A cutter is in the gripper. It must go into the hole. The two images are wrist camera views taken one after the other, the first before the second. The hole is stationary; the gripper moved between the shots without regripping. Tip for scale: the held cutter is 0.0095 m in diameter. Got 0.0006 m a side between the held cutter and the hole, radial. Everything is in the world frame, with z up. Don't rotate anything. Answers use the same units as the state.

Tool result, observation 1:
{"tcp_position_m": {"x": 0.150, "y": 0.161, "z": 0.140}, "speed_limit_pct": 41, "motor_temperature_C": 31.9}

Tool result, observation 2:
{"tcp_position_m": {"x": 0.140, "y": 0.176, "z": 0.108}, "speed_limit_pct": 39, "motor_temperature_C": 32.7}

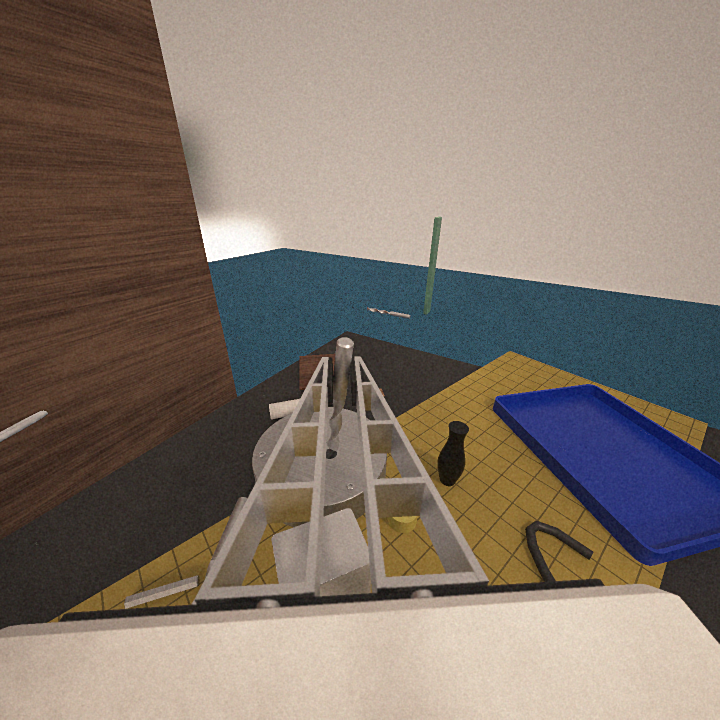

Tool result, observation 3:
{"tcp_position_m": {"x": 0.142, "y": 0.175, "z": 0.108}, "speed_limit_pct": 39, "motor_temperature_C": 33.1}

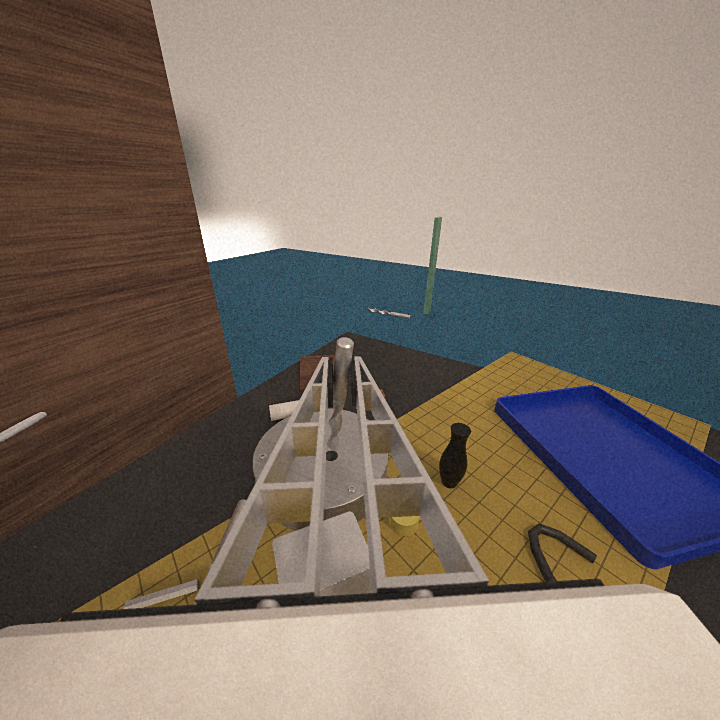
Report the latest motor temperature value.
33.1 C
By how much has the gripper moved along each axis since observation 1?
{"x": -0.008, "y": 0.014, "z": -0.032}
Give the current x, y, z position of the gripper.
{"x": 0.142, "y": 0.175, "z": 0.108}
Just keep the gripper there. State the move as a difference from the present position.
{"x": 0.000, "y": 0.000, "z": 0.000}
